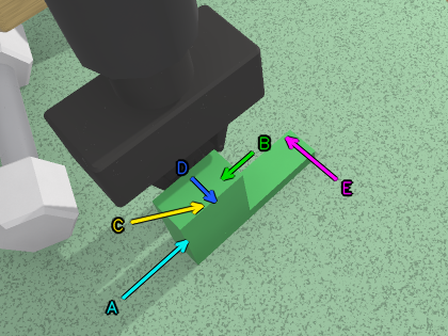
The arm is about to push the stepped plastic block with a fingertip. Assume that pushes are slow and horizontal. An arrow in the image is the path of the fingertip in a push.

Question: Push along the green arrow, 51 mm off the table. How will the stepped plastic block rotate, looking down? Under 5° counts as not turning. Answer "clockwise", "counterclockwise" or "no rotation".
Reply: no rotation
